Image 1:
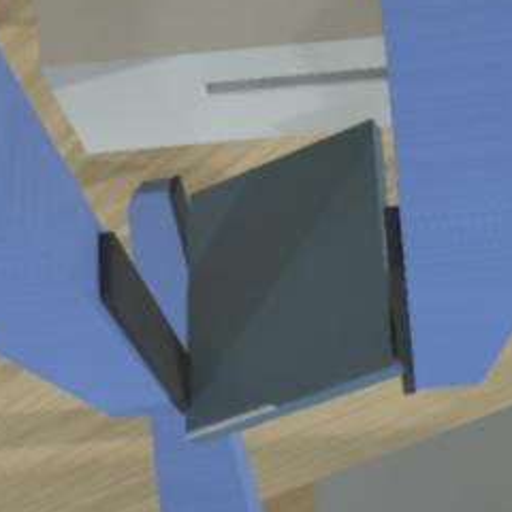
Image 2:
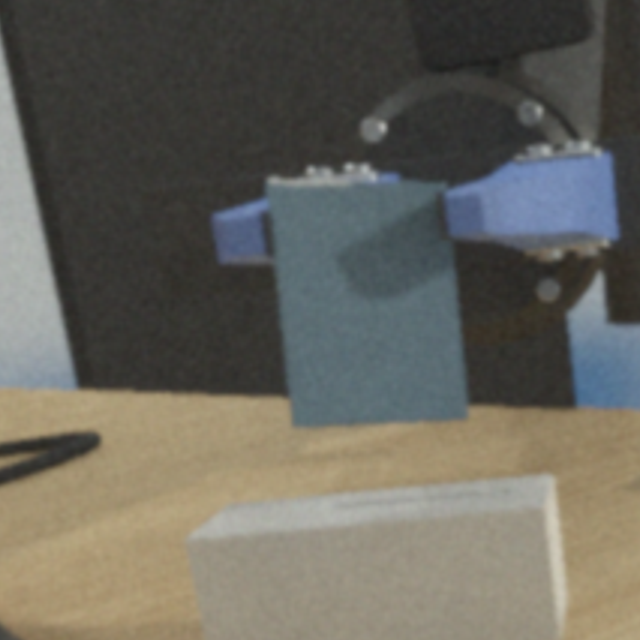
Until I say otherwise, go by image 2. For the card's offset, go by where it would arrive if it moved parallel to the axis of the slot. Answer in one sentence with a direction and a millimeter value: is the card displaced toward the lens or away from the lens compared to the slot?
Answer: It is displaced 1.7 mm away from the lens.

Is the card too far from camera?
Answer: Yes

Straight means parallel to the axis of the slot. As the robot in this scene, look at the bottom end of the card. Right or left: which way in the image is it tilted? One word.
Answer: left

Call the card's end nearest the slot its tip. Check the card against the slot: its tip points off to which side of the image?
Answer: Left

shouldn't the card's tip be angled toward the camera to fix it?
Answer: no

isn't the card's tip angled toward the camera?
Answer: yes

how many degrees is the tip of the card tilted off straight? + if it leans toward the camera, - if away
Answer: +14.2°

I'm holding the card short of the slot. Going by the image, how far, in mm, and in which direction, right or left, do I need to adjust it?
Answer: 3.5 mm, right

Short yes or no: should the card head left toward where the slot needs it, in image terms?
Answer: No

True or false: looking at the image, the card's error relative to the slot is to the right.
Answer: False
